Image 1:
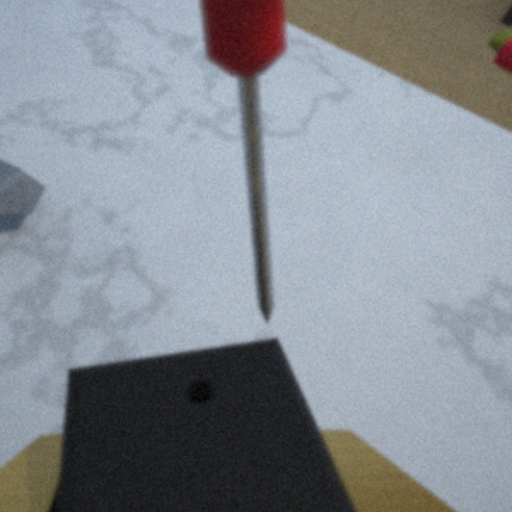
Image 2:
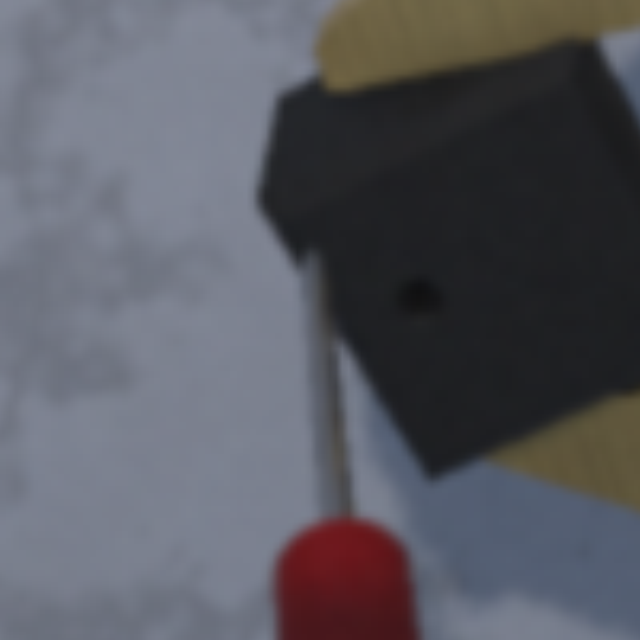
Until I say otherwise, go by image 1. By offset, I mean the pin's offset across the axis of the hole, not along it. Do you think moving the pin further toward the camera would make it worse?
No
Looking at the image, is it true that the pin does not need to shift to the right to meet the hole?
Yes
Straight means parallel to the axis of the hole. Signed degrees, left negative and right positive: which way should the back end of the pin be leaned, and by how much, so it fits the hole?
+6°
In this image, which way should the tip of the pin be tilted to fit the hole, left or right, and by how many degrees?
Left, 6 degrees
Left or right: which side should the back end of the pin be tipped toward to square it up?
Right
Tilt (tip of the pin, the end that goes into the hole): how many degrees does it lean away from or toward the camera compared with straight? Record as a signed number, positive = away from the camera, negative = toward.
4°
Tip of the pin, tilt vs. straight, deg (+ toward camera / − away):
-4°
